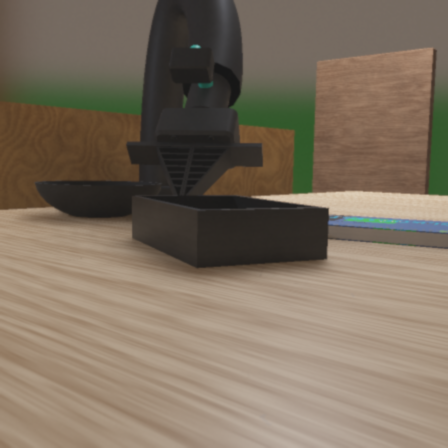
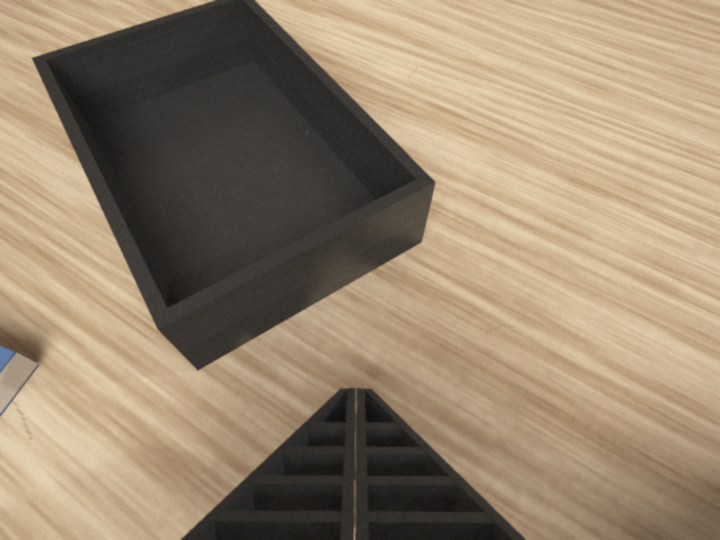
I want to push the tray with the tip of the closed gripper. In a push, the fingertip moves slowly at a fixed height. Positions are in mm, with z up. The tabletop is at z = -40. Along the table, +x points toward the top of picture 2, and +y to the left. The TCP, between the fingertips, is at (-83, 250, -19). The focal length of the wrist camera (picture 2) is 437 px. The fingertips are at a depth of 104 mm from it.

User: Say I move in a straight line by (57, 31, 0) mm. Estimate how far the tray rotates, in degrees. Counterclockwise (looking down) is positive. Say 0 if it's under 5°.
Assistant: 0
